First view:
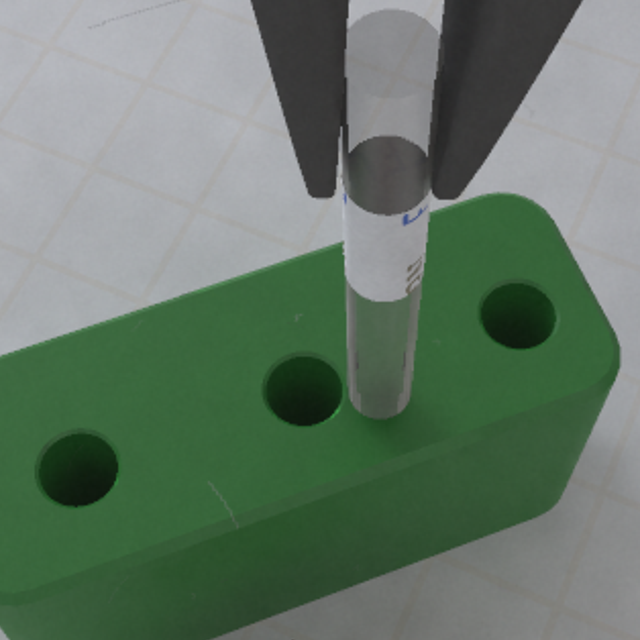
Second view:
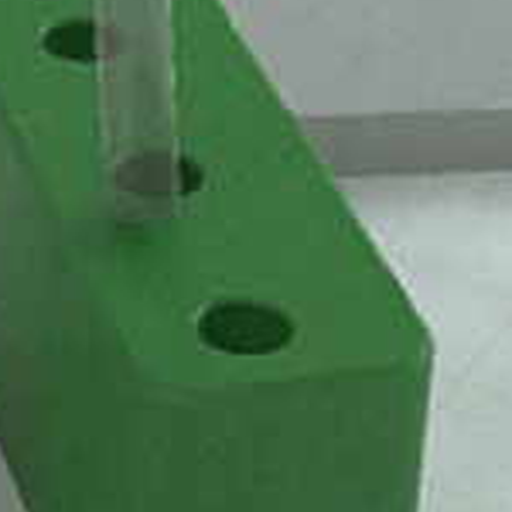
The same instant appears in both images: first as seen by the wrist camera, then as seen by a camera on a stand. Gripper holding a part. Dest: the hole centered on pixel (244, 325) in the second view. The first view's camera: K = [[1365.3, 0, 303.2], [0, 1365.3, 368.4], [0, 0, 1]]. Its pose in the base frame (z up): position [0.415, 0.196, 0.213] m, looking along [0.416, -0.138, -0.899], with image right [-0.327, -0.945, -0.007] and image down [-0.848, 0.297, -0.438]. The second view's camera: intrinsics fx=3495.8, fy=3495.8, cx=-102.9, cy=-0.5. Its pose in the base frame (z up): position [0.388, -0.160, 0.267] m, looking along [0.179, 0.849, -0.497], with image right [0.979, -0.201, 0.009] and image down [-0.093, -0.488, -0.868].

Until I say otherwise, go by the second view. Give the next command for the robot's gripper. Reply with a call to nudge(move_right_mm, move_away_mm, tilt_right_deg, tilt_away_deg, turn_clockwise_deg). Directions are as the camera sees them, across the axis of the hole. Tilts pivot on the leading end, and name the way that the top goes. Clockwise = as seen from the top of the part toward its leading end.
nudge(12.1, -19.9, 5, -2, 0)
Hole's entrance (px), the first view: [518, 314]
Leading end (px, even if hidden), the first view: [379, 391]
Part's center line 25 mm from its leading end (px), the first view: [382, 318]
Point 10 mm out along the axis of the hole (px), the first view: [529, 277]
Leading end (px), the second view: [143, 206]
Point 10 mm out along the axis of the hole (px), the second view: [249, 249]
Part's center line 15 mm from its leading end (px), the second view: [137, 91]
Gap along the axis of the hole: 1.6 mm
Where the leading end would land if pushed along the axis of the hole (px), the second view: [142, 218]
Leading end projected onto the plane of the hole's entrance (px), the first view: [379, 397]
